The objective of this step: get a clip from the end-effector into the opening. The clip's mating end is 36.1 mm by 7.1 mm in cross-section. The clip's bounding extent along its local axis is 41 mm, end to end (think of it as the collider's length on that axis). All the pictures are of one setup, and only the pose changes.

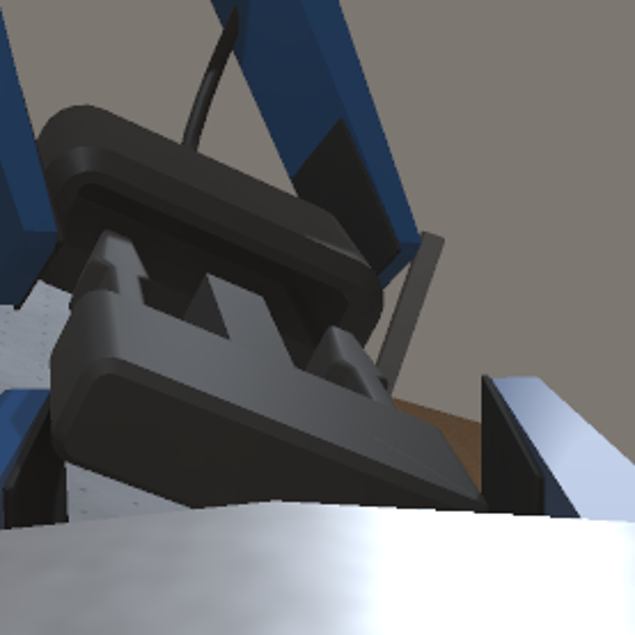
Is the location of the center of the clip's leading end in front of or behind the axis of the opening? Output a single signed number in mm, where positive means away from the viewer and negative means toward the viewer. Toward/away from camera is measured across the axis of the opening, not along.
0.4
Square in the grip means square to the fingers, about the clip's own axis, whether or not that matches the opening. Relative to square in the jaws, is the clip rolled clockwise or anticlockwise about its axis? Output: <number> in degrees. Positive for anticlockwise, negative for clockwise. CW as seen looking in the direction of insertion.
-29
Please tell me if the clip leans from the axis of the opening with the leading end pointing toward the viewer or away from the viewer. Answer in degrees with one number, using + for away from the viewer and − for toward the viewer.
0
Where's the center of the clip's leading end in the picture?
(220, 309)
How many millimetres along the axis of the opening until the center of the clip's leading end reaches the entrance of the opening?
12.4 mm

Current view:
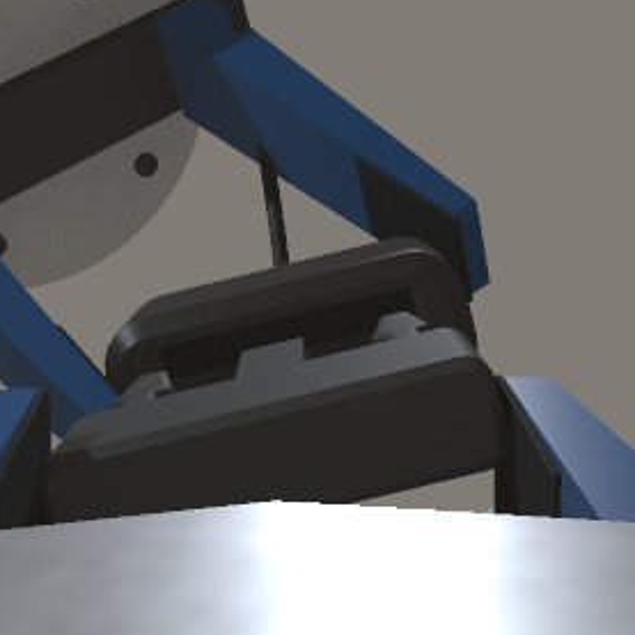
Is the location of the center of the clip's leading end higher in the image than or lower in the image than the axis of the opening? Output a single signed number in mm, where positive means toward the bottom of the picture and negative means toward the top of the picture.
0.2
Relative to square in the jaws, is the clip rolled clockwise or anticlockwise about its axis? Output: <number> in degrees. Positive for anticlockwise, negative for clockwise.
13
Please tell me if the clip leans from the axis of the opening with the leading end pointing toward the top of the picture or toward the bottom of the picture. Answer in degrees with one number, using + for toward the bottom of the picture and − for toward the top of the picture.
0
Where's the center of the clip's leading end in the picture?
(279, 373)
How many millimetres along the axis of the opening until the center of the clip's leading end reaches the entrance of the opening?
Unclear when looking along the axis: roughly 0 to 16 mm. A side view would settle it.

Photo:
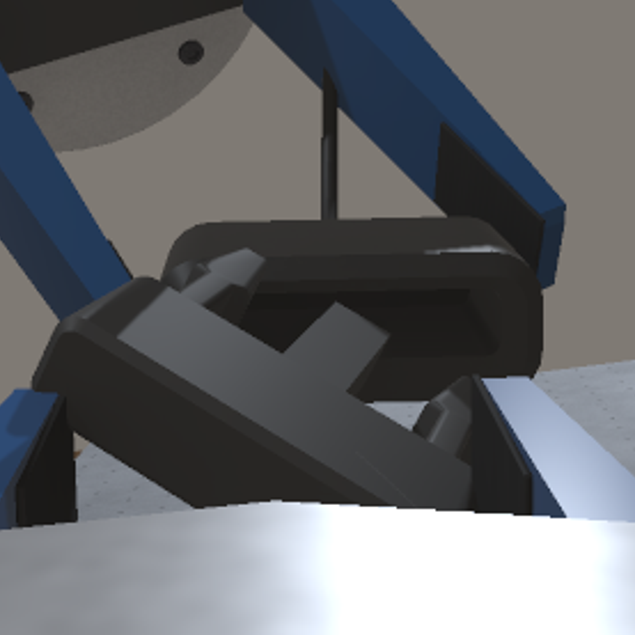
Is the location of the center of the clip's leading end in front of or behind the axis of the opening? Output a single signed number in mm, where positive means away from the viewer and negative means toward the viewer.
0.0
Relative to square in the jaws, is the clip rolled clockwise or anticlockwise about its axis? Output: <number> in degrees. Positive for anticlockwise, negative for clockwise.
-28
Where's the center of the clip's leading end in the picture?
(350, 342)
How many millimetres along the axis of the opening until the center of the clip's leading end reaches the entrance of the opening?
7.4 mm

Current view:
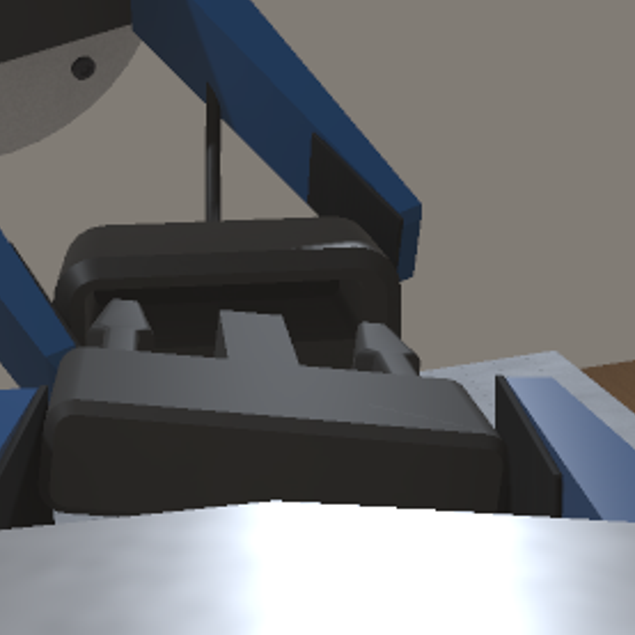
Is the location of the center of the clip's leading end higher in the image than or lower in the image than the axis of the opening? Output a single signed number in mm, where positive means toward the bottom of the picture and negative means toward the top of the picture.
-3.3
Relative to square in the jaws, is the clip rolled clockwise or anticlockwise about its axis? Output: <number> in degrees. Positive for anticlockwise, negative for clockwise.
-8
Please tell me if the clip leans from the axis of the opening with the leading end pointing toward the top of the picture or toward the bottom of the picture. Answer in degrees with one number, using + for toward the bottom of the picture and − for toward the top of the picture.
0
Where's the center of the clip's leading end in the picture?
(246, 341)
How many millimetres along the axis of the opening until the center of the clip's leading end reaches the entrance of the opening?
24.4 mm

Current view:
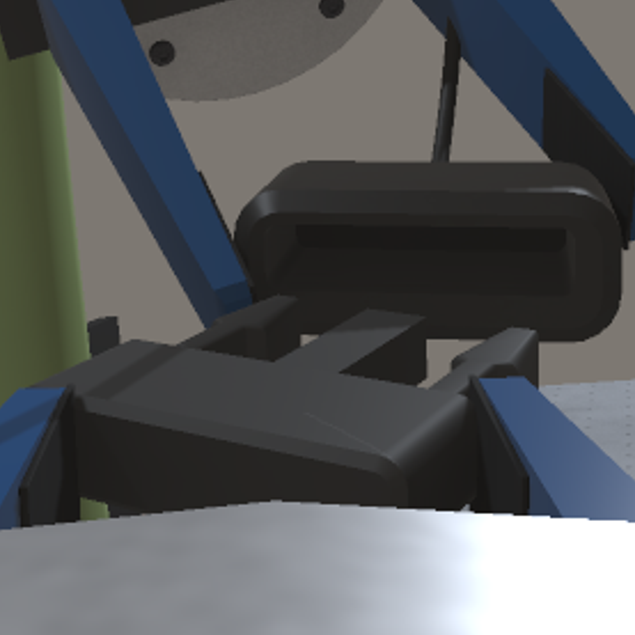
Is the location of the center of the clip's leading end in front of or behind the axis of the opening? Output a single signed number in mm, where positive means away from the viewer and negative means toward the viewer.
6.2
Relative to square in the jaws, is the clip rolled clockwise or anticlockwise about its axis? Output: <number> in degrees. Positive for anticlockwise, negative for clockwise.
1
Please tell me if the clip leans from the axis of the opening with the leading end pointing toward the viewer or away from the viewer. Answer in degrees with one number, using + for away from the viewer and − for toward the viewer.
-7
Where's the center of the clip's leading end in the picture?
(399, 341)
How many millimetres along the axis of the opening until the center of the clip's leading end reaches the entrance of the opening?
Unclear when looking along the axis: roughly 0 to 17 mm. A side view would settle it.

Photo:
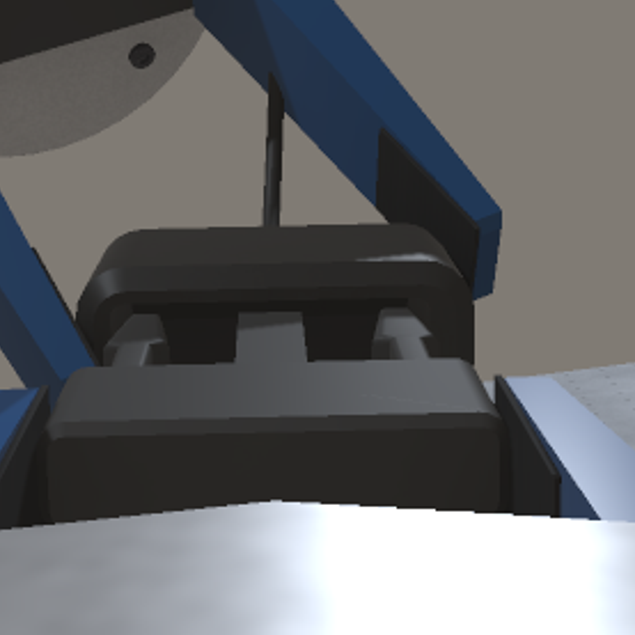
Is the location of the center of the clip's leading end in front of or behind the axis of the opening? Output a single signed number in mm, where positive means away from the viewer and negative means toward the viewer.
0.0
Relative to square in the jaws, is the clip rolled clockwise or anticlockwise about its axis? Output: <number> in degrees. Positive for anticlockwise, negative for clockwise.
0
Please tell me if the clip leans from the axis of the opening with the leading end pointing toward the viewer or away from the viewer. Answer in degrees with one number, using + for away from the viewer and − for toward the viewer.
0
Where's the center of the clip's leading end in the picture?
(270, 340)
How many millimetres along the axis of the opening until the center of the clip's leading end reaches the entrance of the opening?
2.1 mm

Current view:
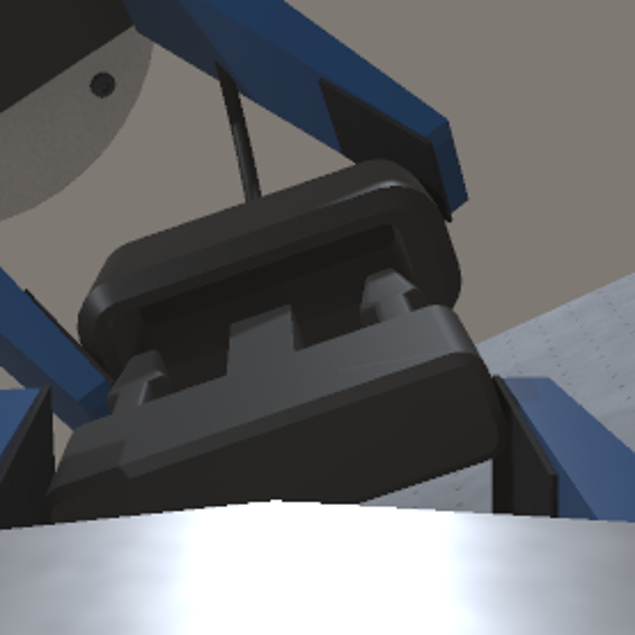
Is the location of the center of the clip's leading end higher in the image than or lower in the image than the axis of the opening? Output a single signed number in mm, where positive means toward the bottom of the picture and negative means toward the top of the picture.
2.5
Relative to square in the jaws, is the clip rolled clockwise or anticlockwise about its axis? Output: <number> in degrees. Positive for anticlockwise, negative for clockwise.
18
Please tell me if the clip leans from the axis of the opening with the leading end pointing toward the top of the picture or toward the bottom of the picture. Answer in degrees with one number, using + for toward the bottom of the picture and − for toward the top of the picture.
0
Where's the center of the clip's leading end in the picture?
(270, 340)
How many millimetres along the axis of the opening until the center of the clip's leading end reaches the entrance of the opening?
Unclear when looking along the axis: roughly 0 to 11 mm. A side view would settle it.

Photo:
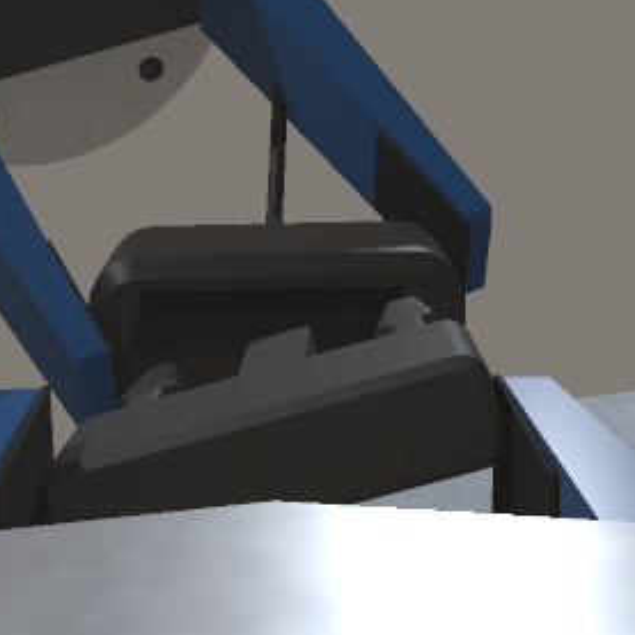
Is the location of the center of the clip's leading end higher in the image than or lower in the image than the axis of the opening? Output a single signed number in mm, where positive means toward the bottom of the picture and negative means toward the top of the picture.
1.9
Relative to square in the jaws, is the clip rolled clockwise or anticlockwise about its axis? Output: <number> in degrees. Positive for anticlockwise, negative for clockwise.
15
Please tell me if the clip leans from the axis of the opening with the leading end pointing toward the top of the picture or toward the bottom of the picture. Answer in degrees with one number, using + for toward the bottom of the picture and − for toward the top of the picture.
3
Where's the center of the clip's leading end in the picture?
(287, 361)
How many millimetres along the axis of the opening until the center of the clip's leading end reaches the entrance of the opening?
Unclear when looking along the axis: roughly 0 to 14 mm. A side view would settle it.
